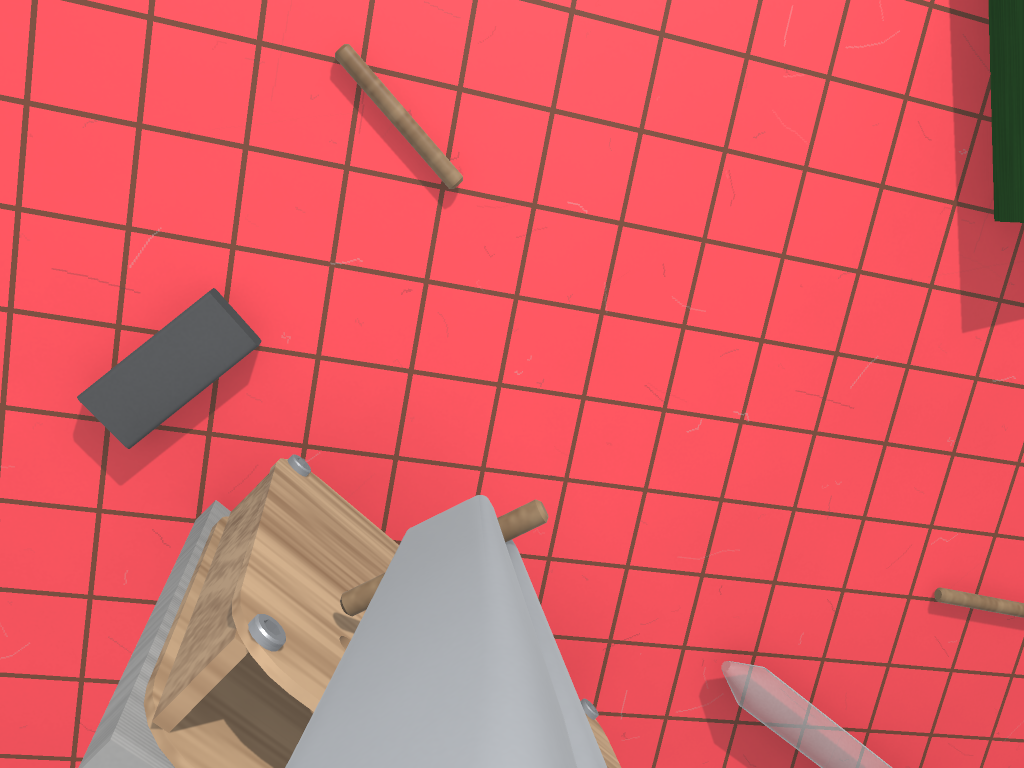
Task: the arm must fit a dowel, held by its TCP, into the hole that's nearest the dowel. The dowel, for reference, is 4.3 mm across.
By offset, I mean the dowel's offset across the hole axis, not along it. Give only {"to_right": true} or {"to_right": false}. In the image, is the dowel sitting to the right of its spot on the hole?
{"to_right": false}
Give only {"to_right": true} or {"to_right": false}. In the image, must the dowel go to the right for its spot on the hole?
{"to_right": true}
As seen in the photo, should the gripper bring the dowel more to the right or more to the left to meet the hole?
It should bring it more to the right.
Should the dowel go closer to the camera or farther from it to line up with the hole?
Closer
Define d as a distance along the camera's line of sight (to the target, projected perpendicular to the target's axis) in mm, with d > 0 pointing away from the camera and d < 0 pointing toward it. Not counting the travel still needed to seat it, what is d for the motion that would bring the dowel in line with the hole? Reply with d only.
-1.4
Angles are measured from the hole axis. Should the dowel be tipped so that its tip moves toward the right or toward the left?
Its tip should move toward the right.
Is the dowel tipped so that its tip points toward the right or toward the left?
Its tip points toward the left.
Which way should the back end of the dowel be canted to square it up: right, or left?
It should be canted left.
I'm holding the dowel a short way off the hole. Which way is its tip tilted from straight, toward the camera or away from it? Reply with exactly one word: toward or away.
away
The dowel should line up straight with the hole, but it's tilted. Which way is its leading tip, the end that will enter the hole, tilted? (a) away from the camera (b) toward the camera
a
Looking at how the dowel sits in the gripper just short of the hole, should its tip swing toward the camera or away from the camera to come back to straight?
Its tip should swing 3° toward the camera.
